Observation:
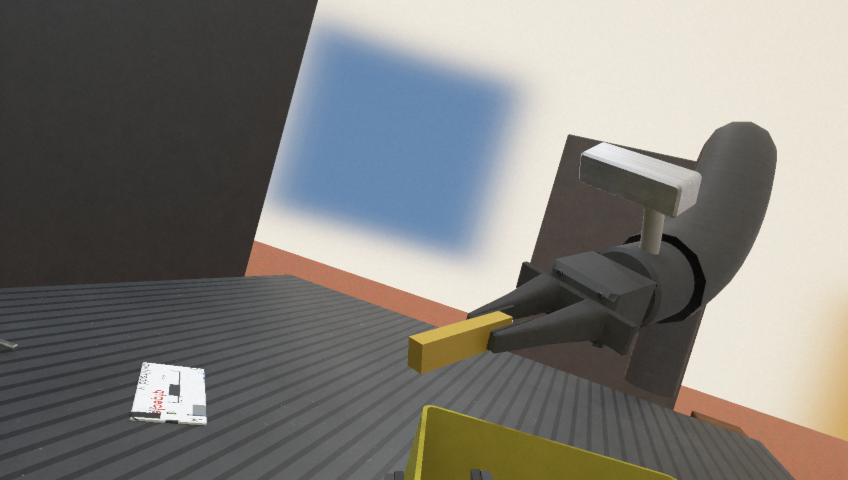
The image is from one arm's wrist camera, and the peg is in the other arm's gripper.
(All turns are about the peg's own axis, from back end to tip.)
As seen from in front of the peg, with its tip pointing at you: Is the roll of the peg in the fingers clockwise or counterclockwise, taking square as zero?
counterclockwise

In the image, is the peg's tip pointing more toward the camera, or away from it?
toward

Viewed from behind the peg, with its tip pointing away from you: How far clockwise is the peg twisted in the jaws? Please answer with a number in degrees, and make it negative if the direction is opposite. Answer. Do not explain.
11

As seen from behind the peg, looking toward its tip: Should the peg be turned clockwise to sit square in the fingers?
no

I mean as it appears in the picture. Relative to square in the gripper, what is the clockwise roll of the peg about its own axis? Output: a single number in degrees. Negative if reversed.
-11
